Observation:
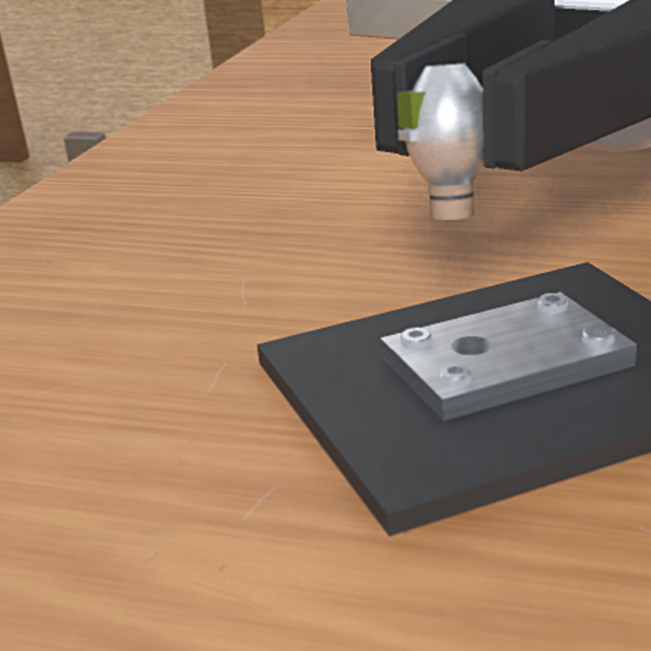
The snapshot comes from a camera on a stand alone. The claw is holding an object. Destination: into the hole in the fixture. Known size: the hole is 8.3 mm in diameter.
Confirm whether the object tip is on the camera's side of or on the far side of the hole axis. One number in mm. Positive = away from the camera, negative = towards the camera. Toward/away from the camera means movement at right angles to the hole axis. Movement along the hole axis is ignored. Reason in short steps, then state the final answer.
Tip at [452, 216], hole at [471, 345]
Gap along the axis ≈ 29.9 mm
Pushed straight in, it lands at [455, 358]
Its miss has a component of 12.5 px towards the camera
Scale that way ≈ 2.34 px/mm
Offset = 12.5 / 2.34 = 5.3 mm
So: -5.3
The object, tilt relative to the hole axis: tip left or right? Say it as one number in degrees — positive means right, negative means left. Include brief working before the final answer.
Tip at [452, 216]
20 mm back along its center line: [446, 104]
If it were straight, that would be at [449, 108]
The difference has a component of 2.9 px left
At about 5.65 px/mm, that's 2.9 / 5.65 = 0.5 mm
Its rear end leans asin(0.5 / 20) = 1° that way, so its tip points right
So: 1
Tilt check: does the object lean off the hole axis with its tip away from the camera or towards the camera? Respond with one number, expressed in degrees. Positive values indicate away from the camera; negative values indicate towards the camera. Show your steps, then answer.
If it were straight, the object would be seen about 69° from end-on
It's seen about 81° from end-on
Its rear end leans 81 - 69 = 12° away from the camera, so its tip points towards the camera
So: -12
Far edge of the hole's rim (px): [470, 336]
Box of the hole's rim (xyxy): [450, 336, 491, 355]
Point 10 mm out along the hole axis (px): [470, 301]
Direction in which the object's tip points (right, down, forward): [0.07, 0.94, 0.35]
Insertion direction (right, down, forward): [0.06, 0.84, 0.54]
